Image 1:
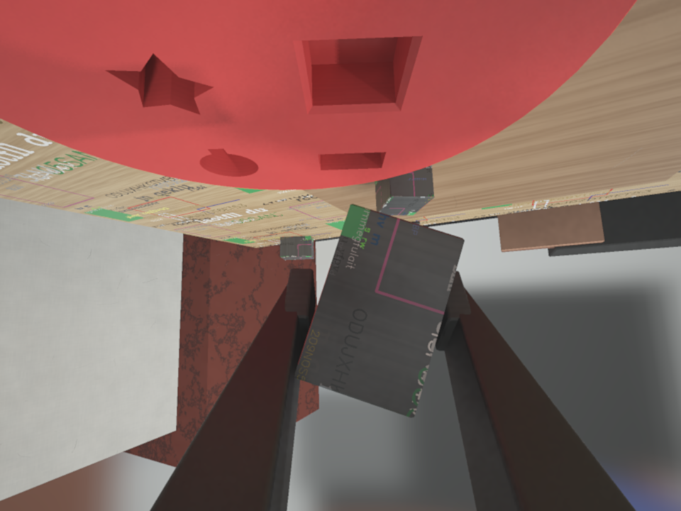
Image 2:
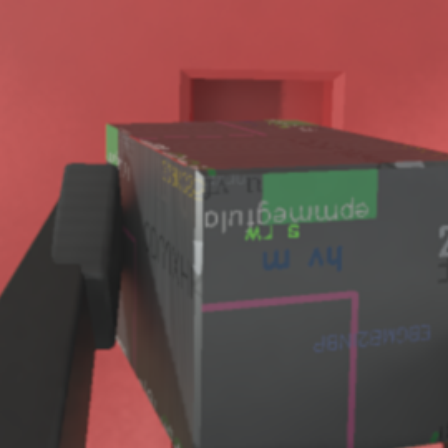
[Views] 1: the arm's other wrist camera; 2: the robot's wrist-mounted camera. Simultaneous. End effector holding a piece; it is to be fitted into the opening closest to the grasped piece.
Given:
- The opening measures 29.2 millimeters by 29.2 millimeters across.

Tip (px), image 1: [398, 231]
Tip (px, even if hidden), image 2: [202, 218]
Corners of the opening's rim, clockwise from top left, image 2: [189, 78], [334, 81], [329, 223], [187, 218]
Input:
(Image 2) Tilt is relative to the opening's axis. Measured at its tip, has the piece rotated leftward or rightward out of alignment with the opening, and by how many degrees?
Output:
Leftward, 20°
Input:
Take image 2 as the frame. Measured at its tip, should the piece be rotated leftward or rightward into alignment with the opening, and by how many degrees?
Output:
Rightward, 20°
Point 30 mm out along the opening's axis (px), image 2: [266, 180]
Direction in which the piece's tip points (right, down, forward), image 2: [-0.28, -0.11, 0.95]
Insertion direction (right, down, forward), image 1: [-0.03, -0.99, 0.14]
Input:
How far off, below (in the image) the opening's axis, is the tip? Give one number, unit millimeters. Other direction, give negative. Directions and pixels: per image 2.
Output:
2.1
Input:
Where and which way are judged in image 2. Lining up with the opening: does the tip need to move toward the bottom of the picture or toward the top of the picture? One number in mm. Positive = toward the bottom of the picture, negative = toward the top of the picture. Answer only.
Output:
-2.1
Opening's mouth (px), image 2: [259, 151]
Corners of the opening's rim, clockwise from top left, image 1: [301, 46], [413, 42], [395, 108], [312, 111]
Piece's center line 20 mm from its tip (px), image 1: [376, 300]
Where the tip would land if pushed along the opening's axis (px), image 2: [211, 161]
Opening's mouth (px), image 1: [355, 81]
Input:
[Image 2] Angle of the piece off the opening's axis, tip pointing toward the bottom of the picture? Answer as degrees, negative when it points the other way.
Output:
1
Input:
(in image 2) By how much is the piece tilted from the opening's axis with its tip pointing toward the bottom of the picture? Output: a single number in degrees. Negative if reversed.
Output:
1
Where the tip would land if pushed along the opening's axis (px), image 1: [389, 75]
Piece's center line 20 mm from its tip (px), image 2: [253, 254]
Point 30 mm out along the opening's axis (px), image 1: [359, 175]
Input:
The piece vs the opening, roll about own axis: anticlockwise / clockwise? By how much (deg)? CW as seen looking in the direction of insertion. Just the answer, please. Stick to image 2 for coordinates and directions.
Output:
0 deg
